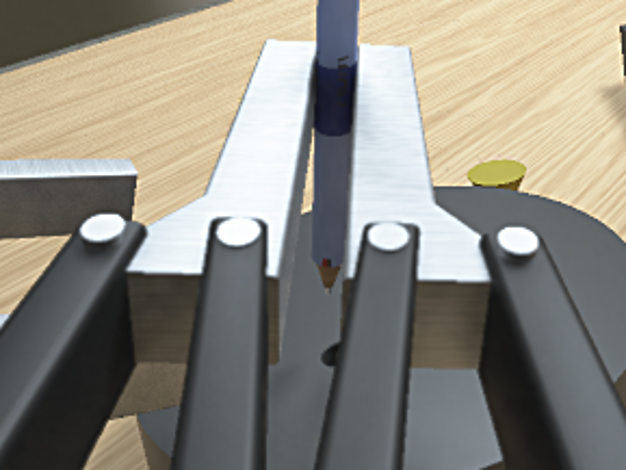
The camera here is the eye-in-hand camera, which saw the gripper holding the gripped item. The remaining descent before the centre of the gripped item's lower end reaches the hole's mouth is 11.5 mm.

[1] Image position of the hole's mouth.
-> (341, 353)
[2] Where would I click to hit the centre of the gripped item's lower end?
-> (328, 293)
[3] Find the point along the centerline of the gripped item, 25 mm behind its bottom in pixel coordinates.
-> (331, 189)
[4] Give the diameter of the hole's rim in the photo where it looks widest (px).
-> 40
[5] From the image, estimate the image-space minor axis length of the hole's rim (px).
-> 23
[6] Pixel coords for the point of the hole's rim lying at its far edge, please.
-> (339, 342)
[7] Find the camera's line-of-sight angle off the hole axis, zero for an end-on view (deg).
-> 57
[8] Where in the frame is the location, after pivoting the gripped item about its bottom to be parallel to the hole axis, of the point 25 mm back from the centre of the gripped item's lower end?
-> (306, 175)
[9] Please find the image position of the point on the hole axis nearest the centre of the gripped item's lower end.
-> (331, 301)
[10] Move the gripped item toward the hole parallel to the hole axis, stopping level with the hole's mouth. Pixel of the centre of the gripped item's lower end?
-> (338, 345)
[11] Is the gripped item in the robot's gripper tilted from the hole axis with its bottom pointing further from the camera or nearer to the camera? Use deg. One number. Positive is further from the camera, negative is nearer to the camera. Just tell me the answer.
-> 15
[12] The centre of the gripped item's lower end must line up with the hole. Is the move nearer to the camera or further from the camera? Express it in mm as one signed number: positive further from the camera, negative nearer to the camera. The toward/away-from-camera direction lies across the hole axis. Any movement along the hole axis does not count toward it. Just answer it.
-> -3.0
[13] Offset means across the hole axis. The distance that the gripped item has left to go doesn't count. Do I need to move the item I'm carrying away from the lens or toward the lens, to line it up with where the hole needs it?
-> I need to move it toward the lens.
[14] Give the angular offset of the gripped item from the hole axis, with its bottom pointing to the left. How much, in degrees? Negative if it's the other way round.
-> 10
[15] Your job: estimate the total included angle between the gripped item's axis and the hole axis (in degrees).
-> 17
